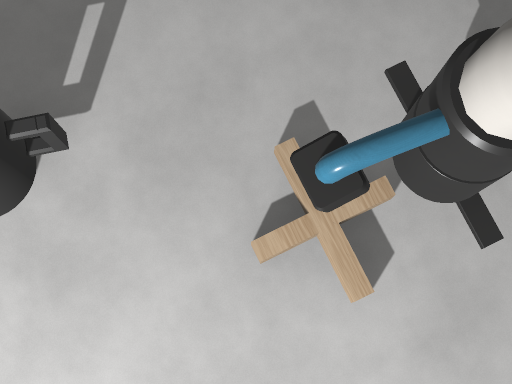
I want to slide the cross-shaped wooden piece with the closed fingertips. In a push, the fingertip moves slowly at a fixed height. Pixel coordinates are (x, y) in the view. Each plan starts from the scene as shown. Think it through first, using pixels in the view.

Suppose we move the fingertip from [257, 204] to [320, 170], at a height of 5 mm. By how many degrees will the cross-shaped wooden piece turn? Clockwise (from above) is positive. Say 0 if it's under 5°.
Center of mass: [322, 219]
Looking along the push, its line passes 32 mm left of the center of mass.
Pushing on the left turns it clockwise.
Answer: 26

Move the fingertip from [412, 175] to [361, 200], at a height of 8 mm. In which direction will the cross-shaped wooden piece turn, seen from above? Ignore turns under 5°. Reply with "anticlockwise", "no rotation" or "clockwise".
Center of mass: [322, 219]
The line of the push goes through the center of mass.
That leaves almost no lever to turn it.
Answer: no rotation

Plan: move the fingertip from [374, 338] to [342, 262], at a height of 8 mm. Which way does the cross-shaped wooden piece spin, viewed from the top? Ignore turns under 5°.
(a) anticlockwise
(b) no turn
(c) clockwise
Center of mass: [322, 219]
Looking along the push, its line passes 1 mm right of the center of mass.
That leaves almost no lever to turn it.
Answer: b

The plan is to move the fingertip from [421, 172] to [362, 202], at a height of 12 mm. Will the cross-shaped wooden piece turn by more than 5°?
Center of mass: [322, 219]
Looking along the push, its line passes 1 mm left of the center of mass.
That leaves almost no lever to turn it.
Answer: No.

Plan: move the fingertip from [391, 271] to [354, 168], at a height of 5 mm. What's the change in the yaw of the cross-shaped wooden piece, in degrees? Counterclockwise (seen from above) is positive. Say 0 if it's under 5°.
Center of mass: [322, 219]
Looking along the push, its line passes 35 mm right of the center of mass.
Pushing on the right turns it counterclockwise.
Answer: 36

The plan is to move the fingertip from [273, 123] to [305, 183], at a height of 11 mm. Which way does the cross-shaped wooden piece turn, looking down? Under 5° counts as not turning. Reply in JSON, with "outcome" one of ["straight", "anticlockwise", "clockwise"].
Center of mass: [322, 219]
Looking along the push, its line passes 1 mm left of the center of mass.
That leaves almost no lever to turn it.
Answer: {"outcome": "straight"}
